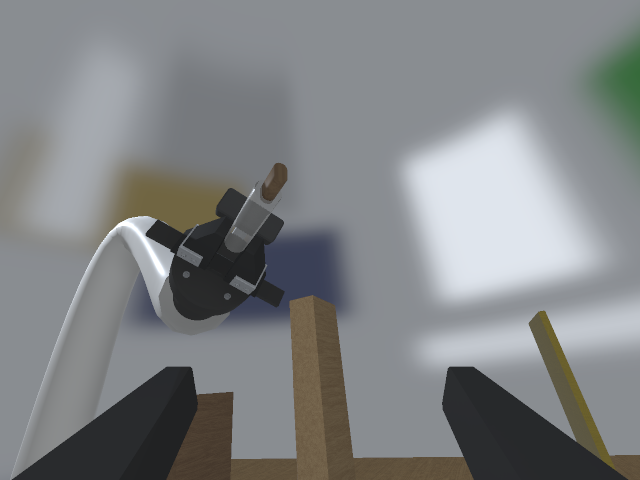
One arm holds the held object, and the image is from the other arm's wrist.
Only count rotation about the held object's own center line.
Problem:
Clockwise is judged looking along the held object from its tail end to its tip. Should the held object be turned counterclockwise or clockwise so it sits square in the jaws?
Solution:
Counterclockwise

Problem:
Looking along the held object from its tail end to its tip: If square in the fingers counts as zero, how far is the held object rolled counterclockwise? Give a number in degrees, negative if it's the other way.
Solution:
-26
